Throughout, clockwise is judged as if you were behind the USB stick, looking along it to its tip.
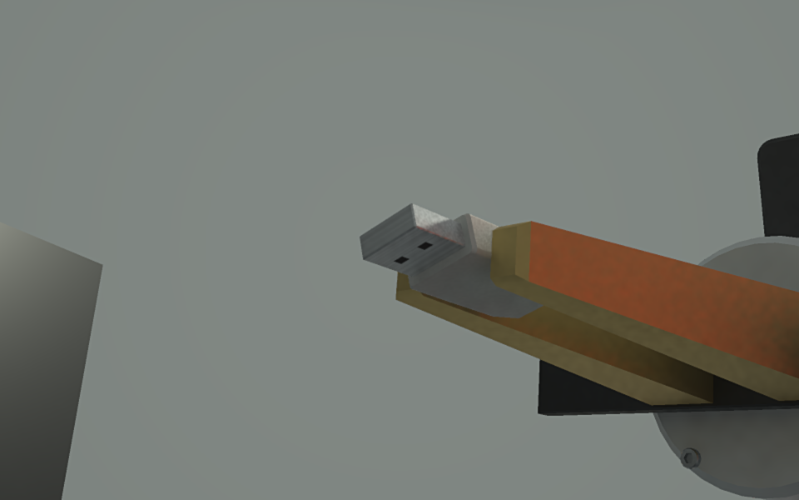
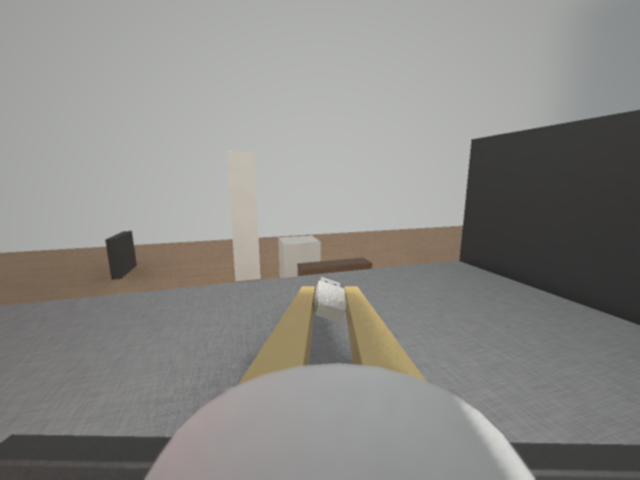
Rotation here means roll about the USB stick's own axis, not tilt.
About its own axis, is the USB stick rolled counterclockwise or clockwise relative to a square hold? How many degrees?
clockwise, 19°
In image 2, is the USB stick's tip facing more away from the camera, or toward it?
away
